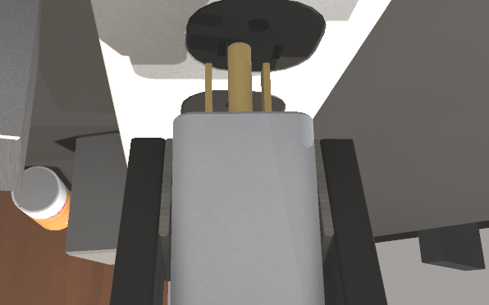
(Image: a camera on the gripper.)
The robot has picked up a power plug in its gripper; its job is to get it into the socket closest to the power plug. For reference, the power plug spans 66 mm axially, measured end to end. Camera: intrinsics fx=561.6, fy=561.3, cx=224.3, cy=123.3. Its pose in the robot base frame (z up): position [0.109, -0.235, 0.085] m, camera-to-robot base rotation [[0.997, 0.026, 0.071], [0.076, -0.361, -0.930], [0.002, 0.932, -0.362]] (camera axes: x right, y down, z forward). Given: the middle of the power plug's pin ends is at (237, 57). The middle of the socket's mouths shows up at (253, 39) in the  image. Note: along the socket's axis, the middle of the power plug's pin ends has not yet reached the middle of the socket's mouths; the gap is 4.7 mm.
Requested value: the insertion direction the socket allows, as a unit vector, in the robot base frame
[0.00, 0.00, -1.00]
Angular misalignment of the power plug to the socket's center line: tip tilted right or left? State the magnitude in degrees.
1° left
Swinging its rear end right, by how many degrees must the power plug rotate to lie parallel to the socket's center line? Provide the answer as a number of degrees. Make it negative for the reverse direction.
-1
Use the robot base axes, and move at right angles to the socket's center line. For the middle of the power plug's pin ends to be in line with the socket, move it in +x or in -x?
+x
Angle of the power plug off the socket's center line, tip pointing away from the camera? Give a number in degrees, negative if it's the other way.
-3
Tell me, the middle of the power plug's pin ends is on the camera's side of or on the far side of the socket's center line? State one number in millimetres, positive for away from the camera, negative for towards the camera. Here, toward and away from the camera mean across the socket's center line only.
-0.5
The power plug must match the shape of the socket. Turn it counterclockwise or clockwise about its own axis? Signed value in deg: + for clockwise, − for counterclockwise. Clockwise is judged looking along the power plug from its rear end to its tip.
4
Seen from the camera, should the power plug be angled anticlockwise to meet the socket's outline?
No
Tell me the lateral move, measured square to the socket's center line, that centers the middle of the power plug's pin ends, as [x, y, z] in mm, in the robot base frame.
[3.5, -0.1, 0.0]
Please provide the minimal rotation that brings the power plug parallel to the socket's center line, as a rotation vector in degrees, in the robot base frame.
[-3, -1, 0]
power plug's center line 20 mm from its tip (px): (239, 146)
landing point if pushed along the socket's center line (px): (237, 38)
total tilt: 3°
